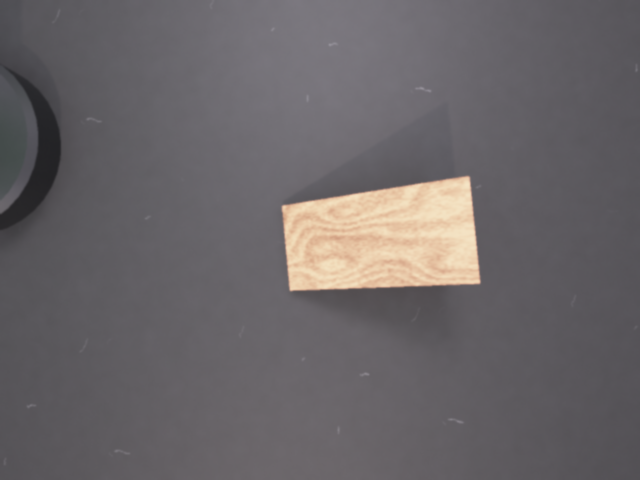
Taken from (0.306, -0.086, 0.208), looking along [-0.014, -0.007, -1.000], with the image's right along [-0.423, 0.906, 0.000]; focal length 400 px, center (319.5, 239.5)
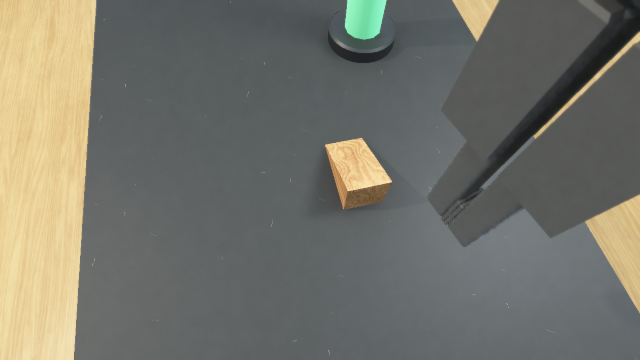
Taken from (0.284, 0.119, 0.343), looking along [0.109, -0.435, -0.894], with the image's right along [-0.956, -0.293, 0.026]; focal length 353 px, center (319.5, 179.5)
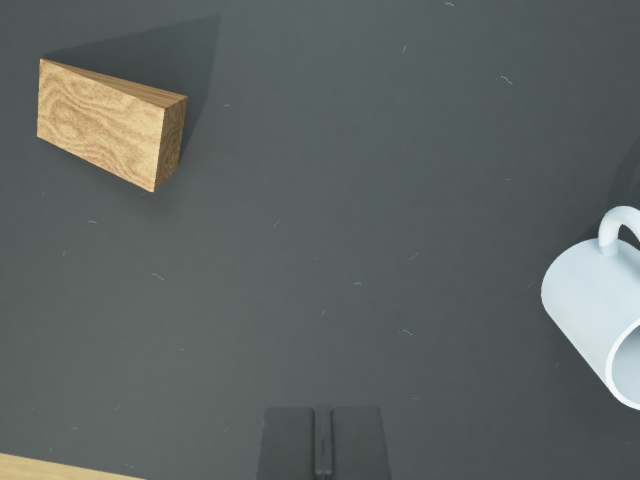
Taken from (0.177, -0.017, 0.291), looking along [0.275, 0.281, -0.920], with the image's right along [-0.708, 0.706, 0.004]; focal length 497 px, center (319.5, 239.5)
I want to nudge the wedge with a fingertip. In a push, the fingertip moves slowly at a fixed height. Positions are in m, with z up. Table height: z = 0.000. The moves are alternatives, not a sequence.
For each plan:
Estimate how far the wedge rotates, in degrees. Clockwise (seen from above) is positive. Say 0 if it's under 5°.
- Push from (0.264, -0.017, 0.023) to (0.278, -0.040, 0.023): 0
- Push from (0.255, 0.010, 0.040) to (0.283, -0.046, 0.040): 0
